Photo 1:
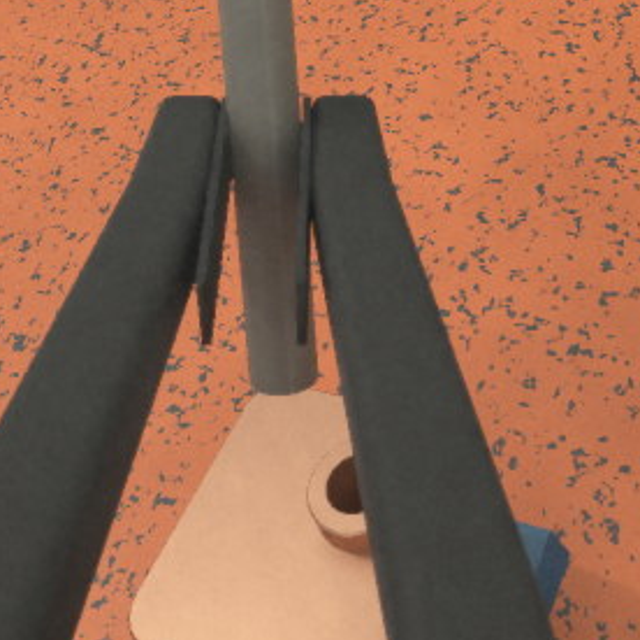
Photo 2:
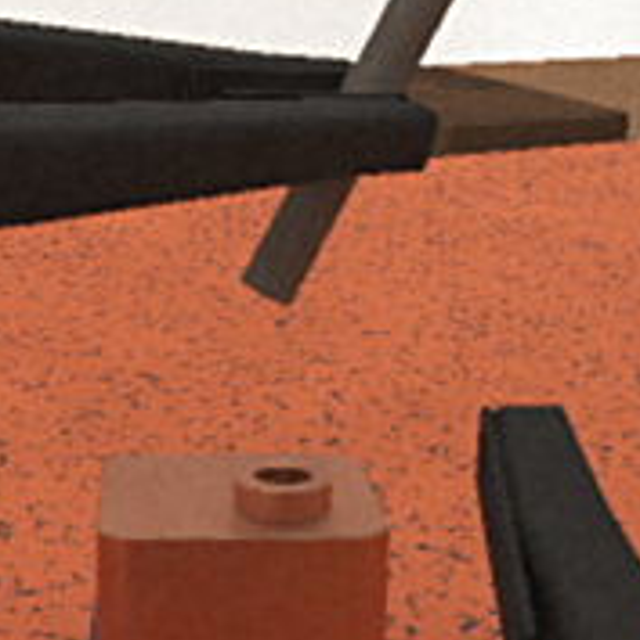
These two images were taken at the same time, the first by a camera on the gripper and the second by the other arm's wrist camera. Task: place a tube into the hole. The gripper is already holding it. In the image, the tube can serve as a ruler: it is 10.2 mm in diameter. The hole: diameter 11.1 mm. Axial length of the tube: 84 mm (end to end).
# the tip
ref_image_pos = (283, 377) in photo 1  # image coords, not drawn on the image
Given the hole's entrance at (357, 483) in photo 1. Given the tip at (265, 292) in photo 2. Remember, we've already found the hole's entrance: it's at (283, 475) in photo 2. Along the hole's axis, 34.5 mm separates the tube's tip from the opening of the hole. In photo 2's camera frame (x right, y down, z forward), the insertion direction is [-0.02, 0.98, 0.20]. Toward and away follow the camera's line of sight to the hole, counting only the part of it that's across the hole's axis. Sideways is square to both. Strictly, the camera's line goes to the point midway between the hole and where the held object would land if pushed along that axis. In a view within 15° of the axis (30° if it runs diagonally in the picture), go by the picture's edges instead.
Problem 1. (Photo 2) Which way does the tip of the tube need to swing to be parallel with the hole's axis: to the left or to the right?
Right
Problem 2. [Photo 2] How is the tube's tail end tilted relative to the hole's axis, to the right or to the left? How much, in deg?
26° right
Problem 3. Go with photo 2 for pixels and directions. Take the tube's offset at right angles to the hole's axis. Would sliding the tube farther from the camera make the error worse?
No
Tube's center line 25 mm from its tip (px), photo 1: (271, 217)
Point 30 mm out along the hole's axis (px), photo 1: (298, 371)
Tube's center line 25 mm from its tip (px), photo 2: (331, 167)
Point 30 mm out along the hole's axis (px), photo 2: (287, 315)
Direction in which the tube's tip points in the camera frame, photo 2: [-0.47, 0.87, 0.16]
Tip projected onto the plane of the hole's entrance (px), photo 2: (261, 478)
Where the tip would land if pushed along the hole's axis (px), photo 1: (353, 508)
